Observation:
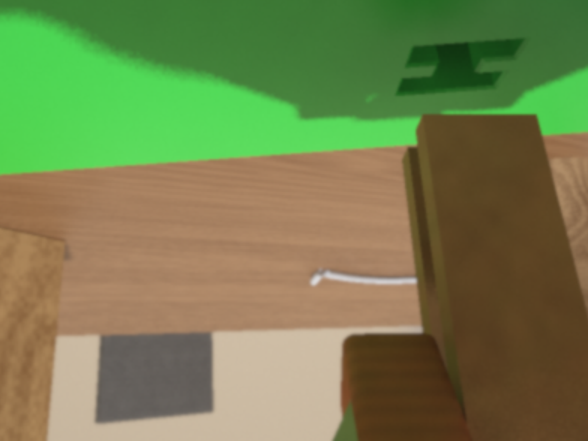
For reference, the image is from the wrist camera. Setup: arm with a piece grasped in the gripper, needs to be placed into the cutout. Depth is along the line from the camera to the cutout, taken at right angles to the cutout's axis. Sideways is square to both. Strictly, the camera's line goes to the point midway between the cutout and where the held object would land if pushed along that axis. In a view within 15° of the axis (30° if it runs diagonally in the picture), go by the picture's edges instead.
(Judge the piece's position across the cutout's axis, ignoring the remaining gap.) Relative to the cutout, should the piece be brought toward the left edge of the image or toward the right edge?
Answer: It should be brought toward the right edge.
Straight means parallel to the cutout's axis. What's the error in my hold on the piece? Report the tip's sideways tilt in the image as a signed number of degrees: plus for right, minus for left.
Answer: 2°
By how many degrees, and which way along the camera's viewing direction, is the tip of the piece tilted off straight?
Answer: 5° away from the camera
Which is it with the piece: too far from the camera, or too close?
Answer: Too close to the camera, 2.1 mm.
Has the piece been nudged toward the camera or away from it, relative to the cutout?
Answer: Toward it
